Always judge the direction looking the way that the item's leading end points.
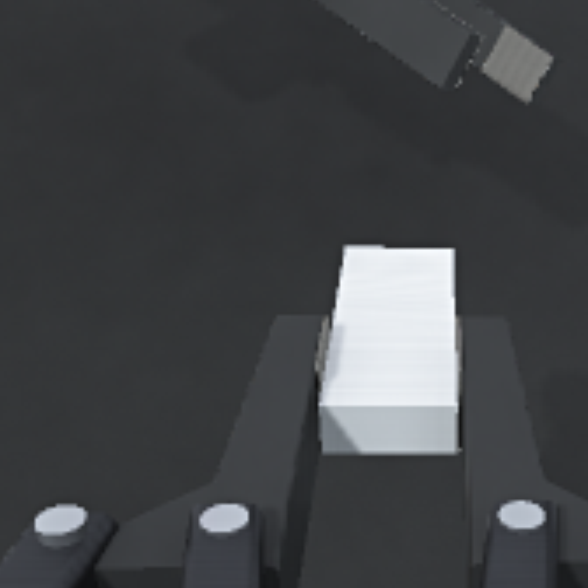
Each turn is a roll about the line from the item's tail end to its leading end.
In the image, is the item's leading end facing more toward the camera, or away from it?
Away
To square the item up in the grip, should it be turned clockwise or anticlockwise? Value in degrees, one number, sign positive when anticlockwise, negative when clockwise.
0
